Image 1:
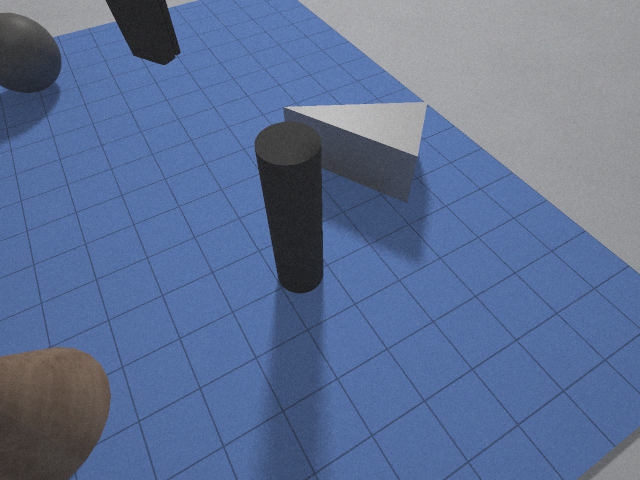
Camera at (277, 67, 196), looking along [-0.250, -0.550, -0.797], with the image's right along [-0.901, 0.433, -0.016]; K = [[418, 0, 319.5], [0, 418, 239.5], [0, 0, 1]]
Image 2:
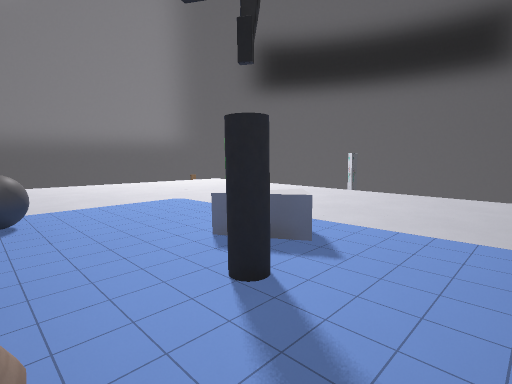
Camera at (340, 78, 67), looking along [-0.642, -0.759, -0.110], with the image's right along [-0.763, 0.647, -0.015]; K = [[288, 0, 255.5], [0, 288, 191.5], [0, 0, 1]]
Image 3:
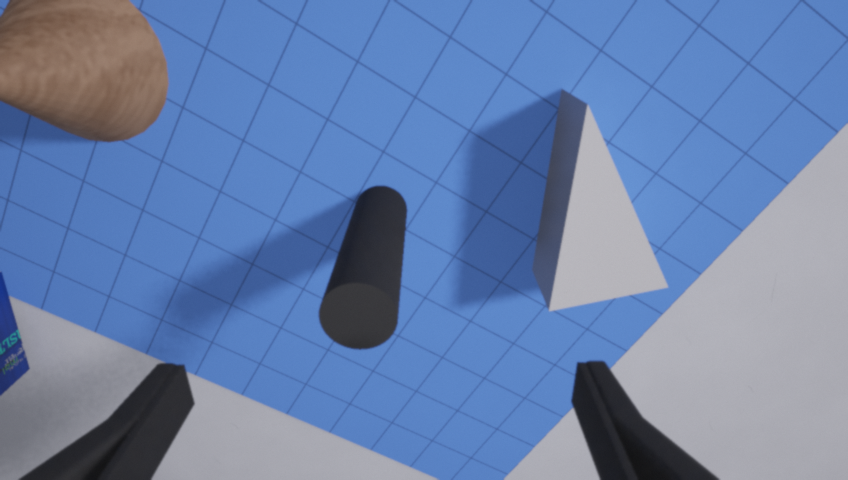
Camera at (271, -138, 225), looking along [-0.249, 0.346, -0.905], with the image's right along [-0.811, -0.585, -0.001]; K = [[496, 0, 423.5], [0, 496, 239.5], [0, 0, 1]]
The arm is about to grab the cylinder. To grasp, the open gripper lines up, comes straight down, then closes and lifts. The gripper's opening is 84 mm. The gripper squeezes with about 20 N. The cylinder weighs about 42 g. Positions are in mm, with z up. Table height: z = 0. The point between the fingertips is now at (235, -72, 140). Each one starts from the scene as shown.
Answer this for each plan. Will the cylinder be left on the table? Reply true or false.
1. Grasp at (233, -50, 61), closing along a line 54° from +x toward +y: false
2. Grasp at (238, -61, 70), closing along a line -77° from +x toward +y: false
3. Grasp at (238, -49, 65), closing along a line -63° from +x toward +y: false
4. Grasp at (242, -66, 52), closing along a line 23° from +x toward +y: true
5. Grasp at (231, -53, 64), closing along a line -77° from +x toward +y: false
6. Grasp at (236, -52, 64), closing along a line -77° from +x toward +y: false
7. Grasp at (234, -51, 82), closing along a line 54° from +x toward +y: false
